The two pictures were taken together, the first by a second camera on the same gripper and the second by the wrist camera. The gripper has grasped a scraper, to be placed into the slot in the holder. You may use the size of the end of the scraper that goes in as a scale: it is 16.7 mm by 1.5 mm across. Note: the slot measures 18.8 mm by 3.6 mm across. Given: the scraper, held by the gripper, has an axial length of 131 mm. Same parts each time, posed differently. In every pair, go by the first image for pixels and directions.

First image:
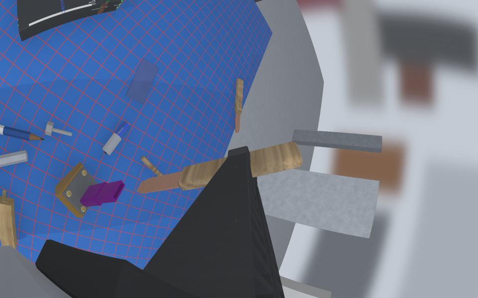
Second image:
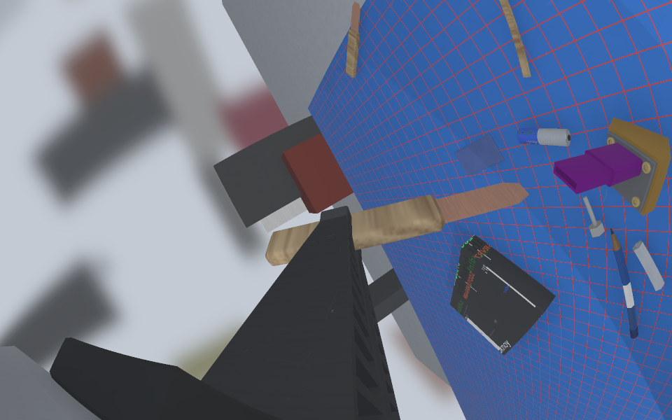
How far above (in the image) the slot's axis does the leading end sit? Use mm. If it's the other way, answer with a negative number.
0
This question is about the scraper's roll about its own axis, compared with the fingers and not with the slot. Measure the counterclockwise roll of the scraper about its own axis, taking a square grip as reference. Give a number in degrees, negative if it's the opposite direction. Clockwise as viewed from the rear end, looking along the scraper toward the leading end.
0
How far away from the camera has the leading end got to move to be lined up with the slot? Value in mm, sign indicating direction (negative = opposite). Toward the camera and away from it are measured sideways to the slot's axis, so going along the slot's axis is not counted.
0

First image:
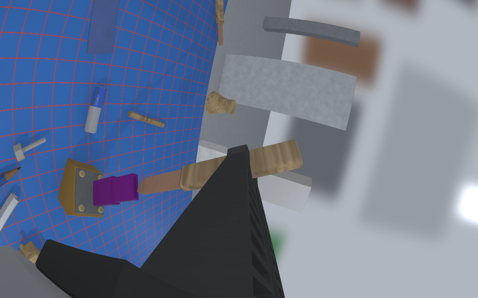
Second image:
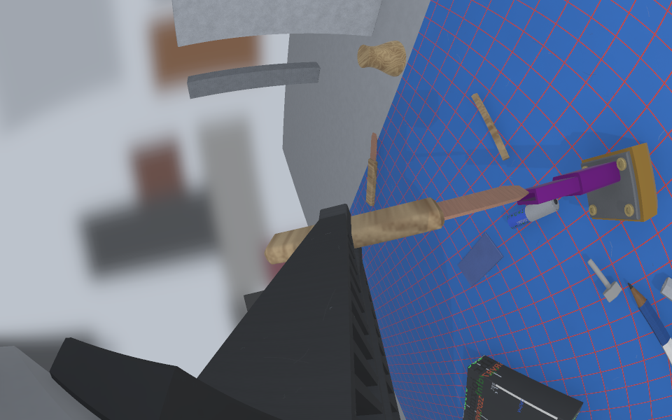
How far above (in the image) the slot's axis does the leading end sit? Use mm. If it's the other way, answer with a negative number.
-1
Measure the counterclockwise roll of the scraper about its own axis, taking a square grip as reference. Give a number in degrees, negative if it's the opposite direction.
13
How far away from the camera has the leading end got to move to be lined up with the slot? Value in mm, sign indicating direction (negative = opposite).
-4

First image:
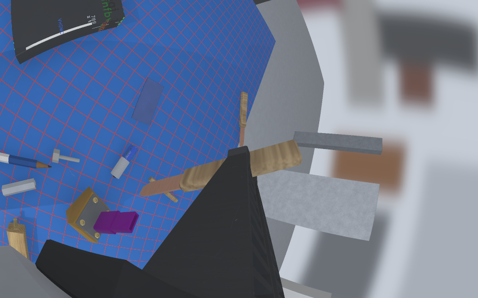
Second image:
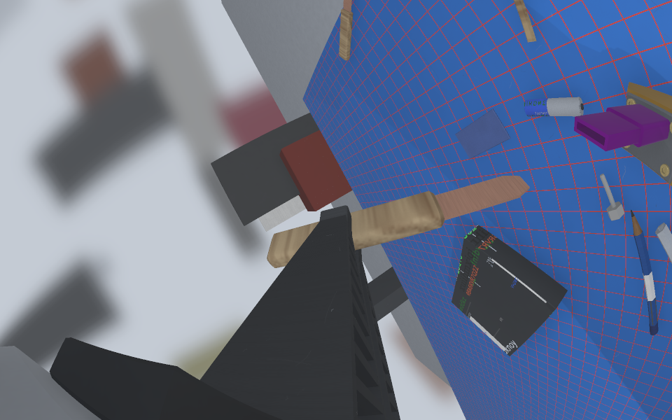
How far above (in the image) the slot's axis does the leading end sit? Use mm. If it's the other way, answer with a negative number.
29
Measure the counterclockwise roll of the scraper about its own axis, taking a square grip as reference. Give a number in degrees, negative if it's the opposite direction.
-2
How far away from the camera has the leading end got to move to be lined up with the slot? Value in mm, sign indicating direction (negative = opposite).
10

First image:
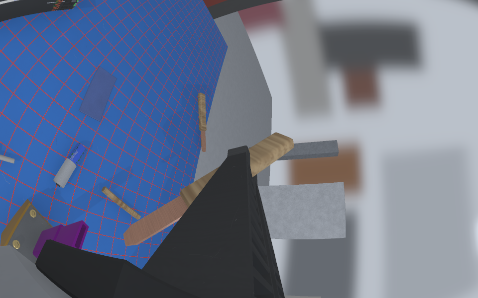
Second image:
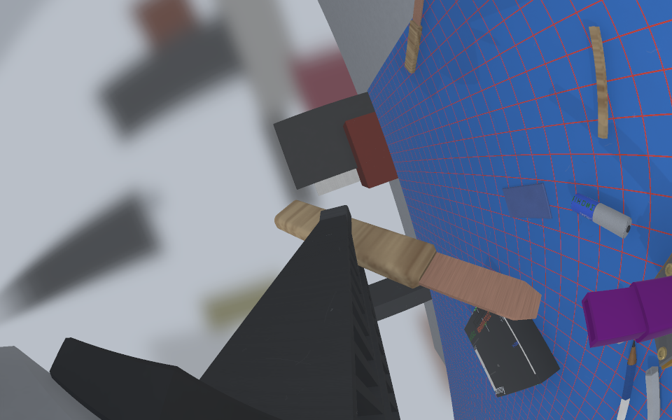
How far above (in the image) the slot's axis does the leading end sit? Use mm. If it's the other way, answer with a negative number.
-9
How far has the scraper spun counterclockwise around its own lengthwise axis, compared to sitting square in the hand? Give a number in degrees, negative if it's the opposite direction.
2
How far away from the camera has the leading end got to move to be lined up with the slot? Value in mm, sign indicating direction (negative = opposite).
-10

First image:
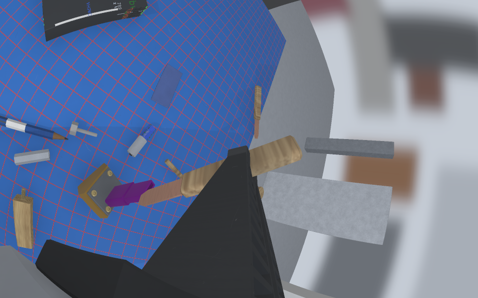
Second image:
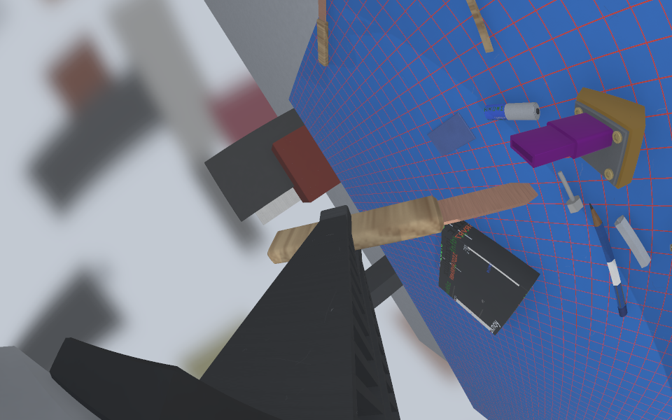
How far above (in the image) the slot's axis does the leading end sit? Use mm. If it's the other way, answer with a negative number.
-7
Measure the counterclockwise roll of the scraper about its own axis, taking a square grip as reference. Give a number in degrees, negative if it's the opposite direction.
3
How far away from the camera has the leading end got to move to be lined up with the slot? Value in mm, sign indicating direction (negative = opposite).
20
